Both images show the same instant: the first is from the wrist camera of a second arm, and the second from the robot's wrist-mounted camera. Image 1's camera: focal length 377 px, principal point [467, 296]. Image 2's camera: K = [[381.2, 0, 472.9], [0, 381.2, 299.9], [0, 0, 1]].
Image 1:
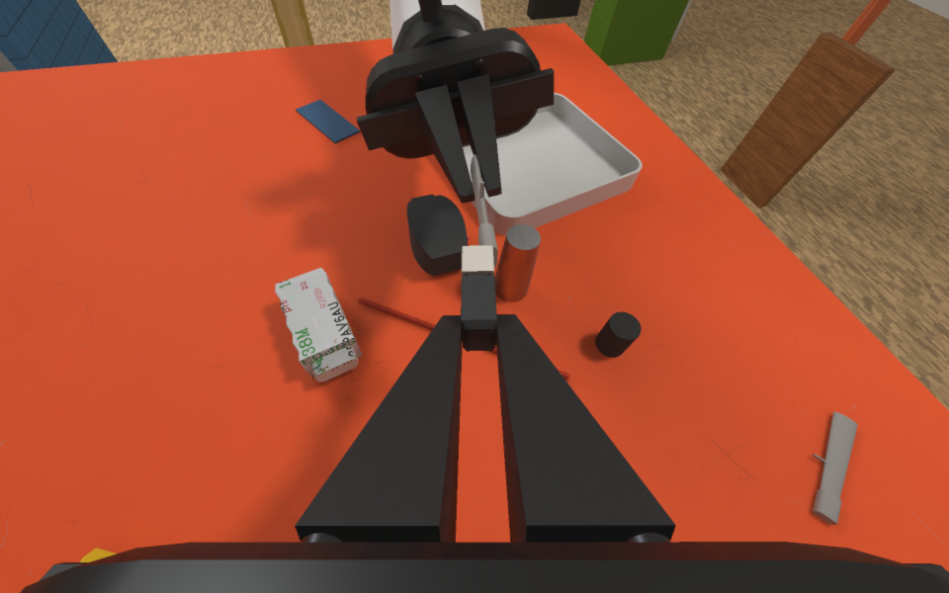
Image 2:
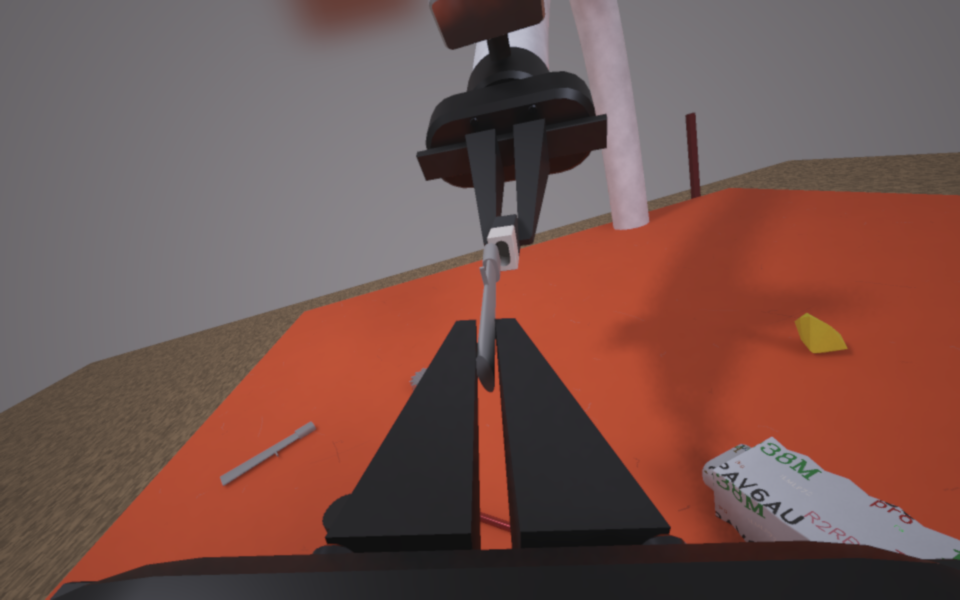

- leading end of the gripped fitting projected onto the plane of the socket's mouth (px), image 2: [492, 254]

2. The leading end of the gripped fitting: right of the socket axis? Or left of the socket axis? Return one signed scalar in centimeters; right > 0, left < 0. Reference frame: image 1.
+0.43

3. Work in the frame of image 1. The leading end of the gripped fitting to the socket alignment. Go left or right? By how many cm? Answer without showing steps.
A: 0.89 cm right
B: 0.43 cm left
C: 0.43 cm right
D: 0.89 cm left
B
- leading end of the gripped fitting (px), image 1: [489, 258]

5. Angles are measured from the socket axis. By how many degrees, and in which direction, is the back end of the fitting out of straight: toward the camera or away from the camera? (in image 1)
7°, away from the camera

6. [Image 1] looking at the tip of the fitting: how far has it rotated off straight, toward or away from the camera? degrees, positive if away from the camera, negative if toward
-7°

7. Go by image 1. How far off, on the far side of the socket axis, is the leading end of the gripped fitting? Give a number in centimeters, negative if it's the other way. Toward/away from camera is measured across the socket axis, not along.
-0.04

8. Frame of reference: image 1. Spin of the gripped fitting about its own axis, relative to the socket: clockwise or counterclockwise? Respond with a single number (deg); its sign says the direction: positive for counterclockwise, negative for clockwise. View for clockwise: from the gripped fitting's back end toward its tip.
+2
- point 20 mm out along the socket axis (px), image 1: [477, 224]
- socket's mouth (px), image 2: [502, 253]
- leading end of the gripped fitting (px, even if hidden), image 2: [492, 254]
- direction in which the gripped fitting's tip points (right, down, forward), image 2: [0.07, -0.56, 0.83]
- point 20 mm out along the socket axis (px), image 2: [497, 272]

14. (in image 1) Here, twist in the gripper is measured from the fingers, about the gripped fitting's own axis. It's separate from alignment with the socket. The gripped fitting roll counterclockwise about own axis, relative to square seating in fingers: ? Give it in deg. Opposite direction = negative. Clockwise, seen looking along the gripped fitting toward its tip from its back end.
+11
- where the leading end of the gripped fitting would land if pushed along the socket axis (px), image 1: [489, 260]
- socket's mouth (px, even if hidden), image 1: [477, 261]
